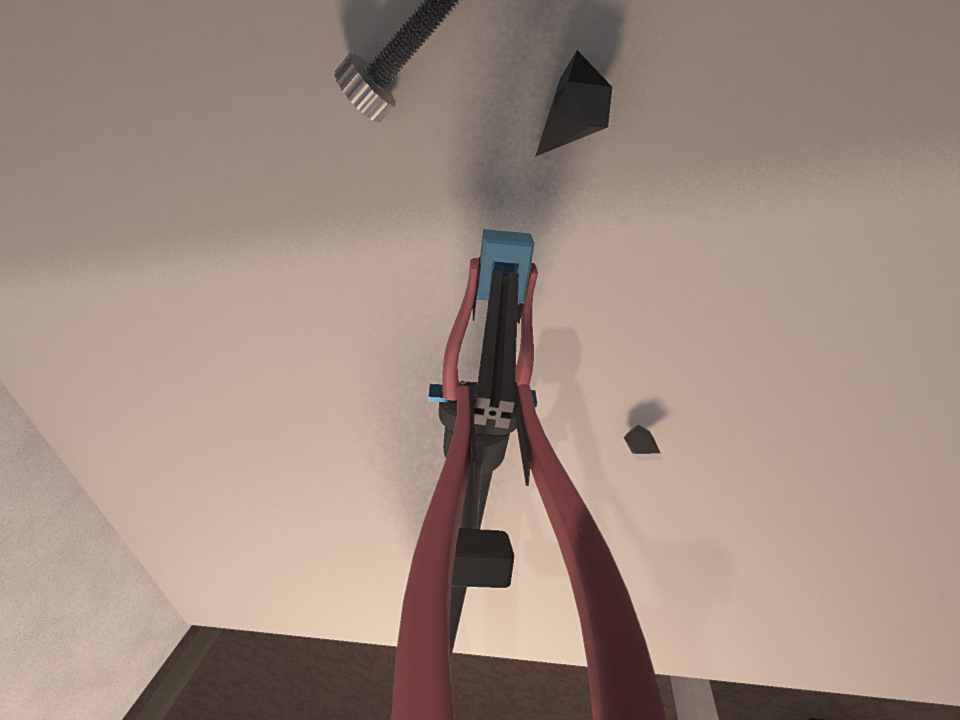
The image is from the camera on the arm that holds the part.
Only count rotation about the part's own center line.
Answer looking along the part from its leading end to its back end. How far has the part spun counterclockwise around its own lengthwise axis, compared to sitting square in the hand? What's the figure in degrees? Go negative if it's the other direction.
7
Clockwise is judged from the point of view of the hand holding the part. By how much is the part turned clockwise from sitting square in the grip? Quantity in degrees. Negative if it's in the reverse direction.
7
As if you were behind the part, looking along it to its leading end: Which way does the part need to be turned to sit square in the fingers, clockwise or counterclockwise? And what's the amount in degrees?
7 degrees counterclockwise
